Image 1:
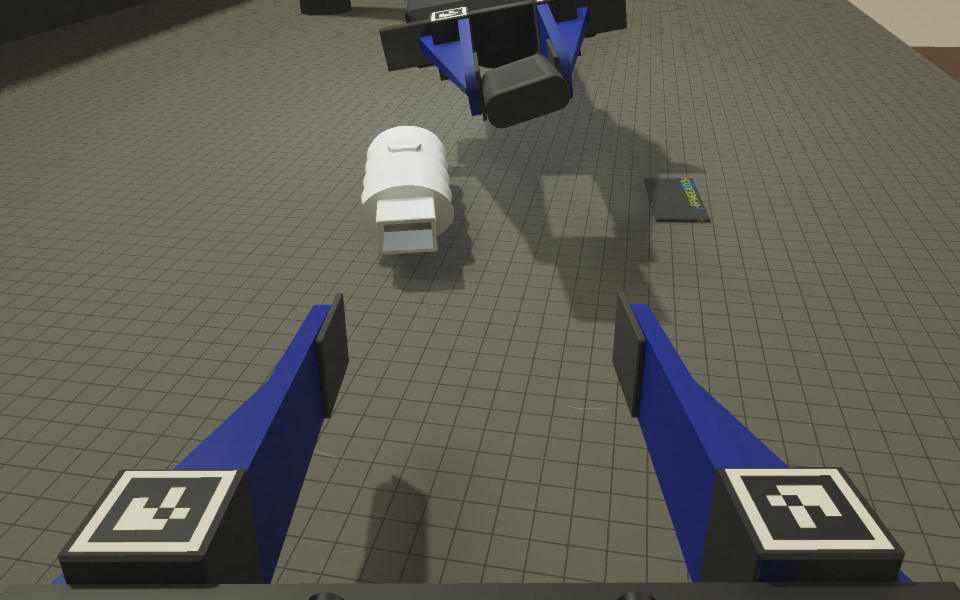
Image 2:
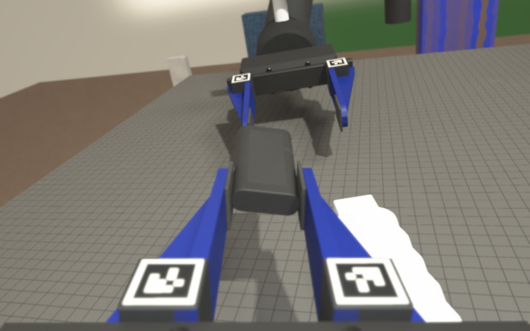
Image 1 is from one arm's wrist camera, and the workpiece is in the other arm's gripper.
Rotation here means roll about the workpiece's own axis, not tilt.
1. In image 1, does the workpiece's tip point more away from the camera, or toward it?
toward
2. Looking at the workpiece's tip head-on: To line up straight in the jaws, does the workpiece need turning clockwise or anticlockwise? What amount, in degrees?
8° clockwise
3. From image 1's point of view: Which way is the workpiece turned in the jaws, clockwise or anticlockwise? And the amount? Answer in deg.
8° anticlockwise
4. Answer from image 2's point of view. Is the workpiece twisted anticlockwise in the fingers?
no
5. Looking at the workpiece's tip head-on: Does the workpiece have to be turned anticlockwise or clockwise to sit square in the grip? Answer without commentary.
clockwise
